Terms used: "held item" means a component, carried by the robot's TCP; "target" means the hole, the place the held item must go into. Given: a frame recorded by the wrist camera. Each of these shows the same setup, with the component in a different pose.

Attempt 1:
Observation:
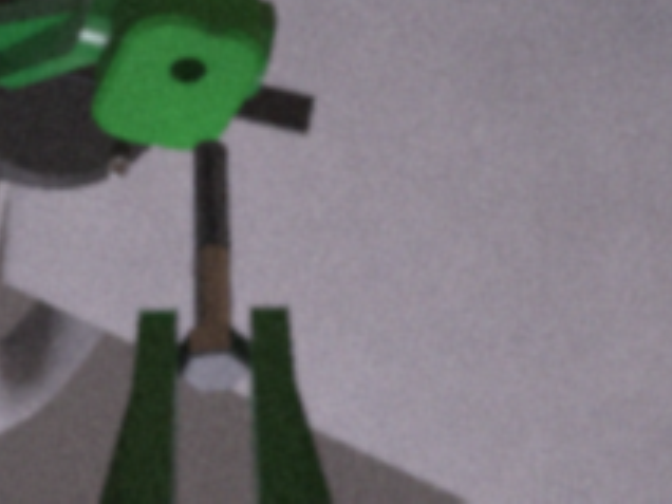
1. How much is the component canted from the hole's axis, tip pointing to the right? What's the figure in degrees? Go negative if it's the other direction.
0

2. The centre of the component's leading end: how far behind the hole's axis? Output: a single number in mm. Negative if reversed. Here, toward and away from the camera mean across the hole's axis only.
-1.3

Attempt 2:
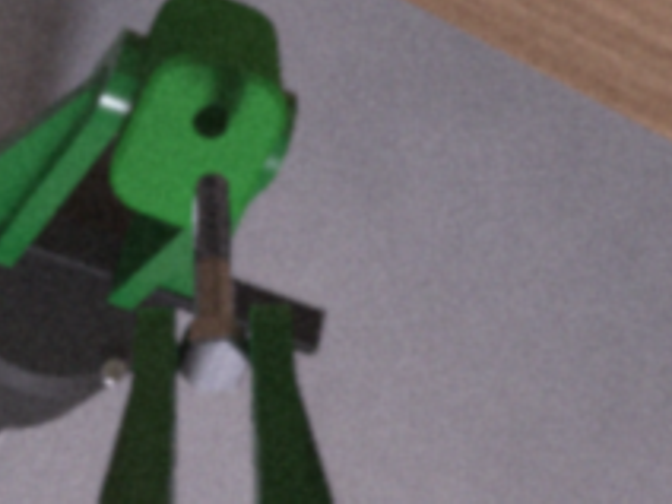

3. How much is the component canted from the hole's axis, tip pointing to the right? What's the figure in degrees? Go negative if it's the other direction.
0

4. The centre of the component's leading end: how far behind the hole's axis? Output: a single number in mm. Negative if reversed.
3.2

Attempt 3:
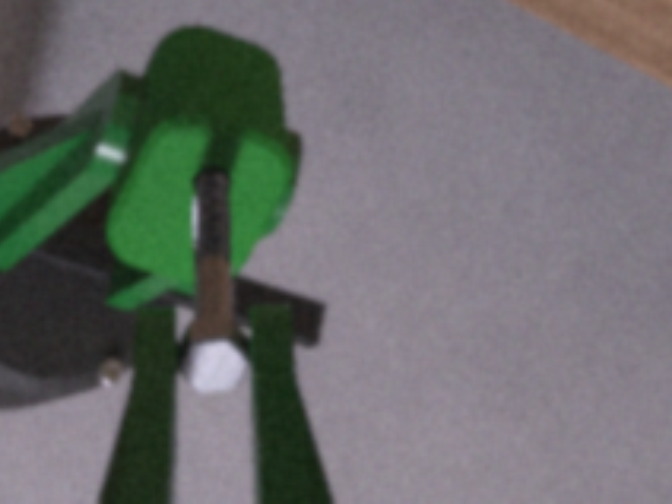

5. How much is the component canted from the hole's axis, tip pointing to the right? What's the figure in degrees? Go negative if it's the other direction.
0

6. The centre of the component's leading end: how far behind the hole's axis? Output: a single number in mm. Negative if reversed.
0.0

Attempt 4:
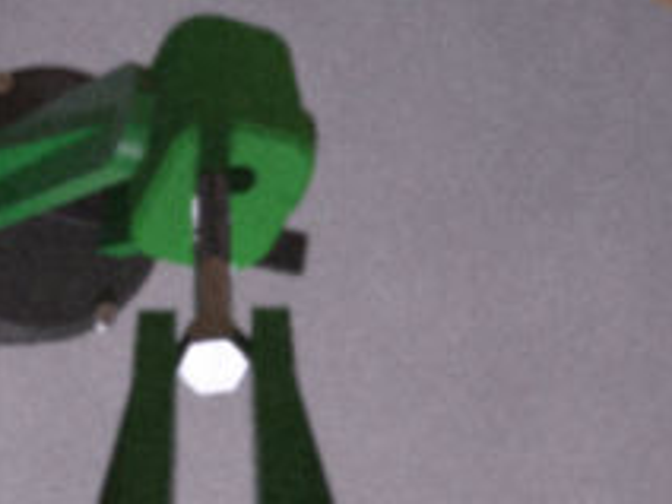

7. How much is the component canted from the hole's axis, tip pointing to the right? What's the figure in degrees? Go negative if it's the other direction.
4

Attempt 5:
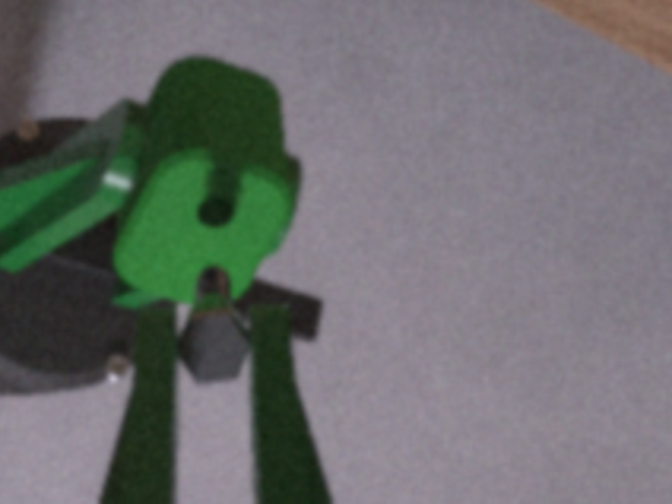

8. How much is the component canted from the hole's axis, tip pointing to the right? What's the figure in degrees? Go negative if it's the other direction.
0

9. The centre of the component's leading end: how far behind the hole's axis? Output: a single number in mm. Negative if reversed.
3.7

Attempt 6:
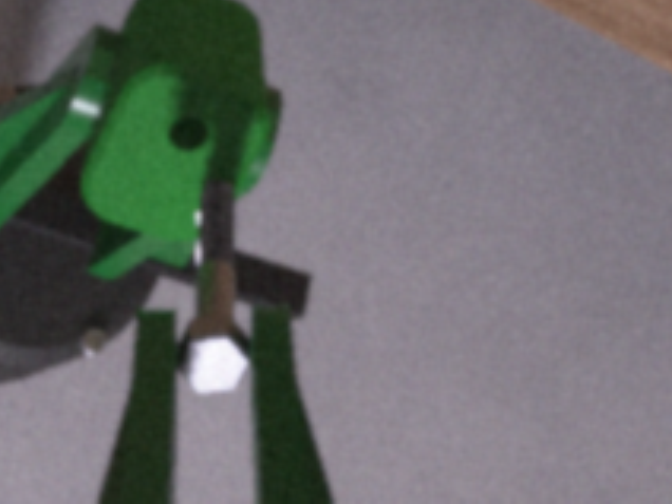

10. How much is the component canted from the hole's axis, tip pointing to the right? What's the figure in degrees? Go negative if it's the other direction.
1

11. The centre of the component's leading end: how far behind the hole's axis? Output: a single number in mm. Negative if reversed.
9.4

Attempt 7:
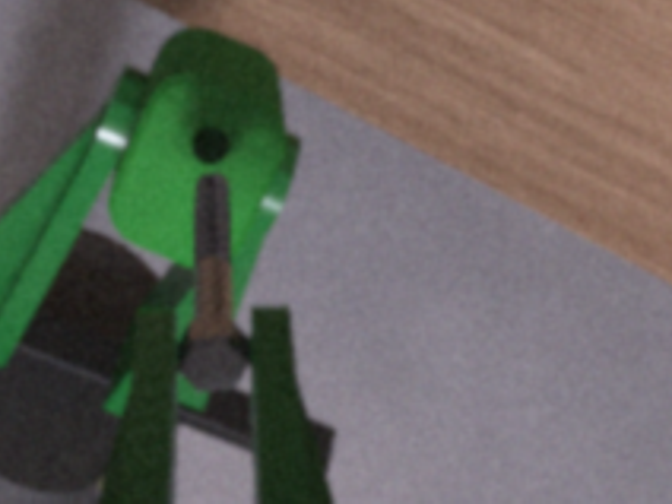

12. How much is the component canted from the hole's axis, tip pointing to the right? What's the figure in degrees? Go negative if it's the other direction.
-1

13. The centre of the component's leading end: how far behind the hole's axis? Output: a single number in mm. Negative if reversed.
2.9
